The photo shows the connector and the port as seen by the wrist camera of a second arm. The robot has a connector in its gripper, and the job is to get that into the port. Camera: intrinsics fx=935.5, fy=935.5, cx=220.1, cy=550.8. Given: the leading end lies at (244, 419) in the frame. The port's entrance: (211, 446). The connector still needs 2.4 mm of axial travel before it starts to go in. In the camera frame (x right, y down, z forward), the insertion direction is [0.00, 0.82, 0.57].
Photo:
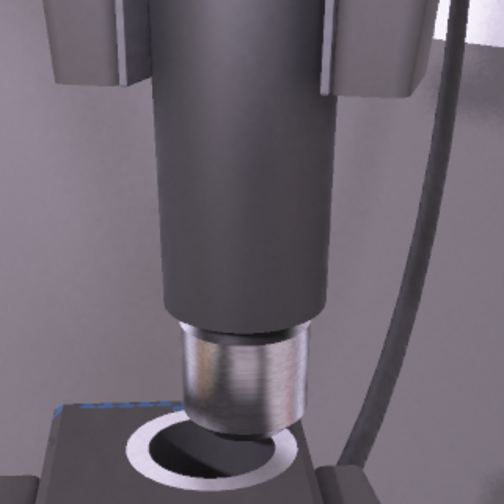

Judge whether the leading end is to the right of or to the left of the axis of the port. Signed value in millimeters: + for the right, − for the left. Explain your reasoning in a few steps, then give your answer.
Leading end at (244, 419), port at (211, 446)
Gap along the axis ≈ 2.4 mm
Pushed straight in, it lands at (244, 438)
Its miss has a component of 32.8 px to the right
Scale that way ≈ 8.9 px/mm
Offset = 32.8 / 8.9 = 3.7 mm
Final answer: 3.7
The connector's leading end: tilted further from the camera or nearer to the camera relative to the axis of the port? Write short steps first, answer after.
Leading end at (244, 419)
30 mm back along its center line: (244, 133)
If it were straight, that would be at (248, 130)
The difference has a component of 2.6 px nearer to the camera
At about 2.22 px/mm, that's 2.6 / 2.22 = 1.2 mm
Its rear end leans asin(1.2 / 30) = 2° that way, so its leading end points further from the camera
Final answer: Further
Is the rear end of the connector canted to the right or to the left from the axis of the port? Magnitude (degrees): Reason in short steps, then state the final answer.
Leading end at (244, 419)
30 mm back along its center line: (244, 133)
If it were straight, that would be at (248, 130)
The difference has a component of 3.5 px to the left
At about 10.78 px/mm, that's 3.5 / 10.78 = 0.3 mm
Its rear end leans asin(0.3 / 30) = 1° that way, so its leading end points to the right
Final answer: Left, 1 deg
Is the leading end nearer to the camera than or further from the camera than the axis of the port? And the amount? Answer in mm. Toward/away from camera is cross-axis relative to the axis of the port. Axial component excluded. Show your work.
Leading end at (244, 419), port at (211, 446)
Gap along the axis ≈ 2.4 mm
Pushed straight in, it lands at (244, 438)
Its miss has a component of 7.7 px further from the camera
Scale that way ≈ 4.25 px/mm
Offset = 7.7 / 4.25 = 1.8 mm
Final answer: Further, 1.8 mm
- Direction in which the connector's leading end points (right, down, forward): [0.02, 0.80, 0.60]
